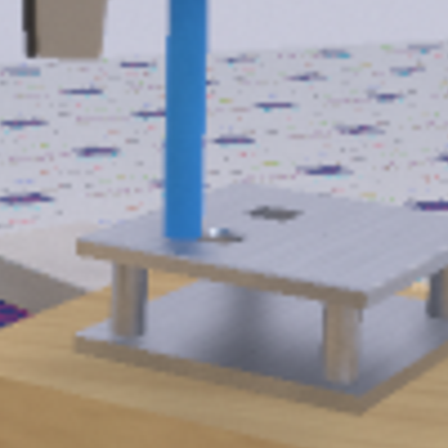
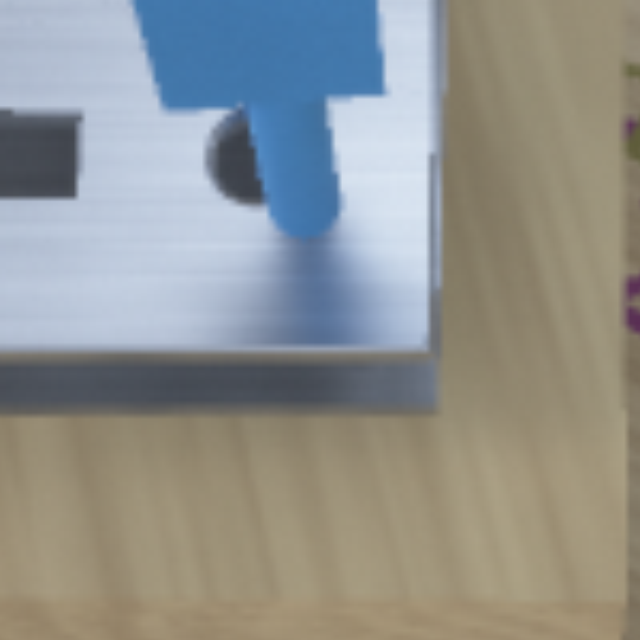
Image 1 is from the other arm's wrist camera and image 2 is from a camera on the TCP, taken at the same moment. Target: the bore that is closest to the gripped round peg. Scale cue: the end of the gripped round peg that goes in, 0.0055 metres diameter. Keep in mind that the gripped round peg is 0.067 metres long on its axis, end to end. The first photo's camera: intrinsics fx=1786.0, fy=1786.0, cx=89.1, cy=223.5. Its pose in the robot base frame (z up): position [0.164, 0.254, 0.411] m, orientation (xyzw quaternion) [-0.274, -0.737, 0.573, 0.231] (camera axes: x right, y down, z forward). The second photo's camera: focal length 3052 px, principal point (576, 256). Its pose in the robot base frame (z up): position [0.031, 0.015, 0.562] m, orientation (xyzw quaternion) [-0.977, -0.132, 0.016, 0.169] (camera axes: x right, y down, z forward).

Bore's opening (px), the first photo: (218, 235)
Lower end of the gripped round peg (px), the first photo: (182, 234)
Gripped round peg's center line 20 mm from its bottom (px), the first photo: (185, 91)
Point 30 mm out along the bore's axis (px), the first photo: (228, 19)
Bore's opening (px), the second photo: (260, 154)
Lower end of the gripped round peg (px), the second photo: (304, 203)
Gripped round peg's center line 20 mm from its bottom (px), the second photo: (286, 102)
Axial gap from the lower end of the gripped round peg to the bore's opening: 0.0002 m
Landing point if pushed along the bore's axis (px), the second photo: (304, 204)
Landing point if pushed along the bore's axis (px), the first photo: (182, 236)
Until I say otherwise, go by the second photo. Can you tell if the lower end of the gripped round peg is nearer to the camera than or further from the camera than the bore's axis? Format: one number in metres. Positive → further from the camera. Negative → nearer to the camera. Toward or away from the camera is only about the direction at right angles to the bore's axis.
-0.0045
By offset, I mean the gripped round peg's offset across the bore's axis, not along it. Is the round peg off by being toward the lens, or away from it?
Toward the lens, 4.5 mm.
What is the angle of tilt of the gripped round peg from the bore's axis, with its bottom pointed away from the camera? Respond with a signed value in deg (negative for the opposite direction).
+1
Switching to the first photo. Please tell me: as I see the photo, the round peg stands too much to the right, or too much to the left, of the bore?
Too much to the left
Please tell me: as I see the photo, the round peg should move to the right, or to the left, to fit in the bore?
To the right
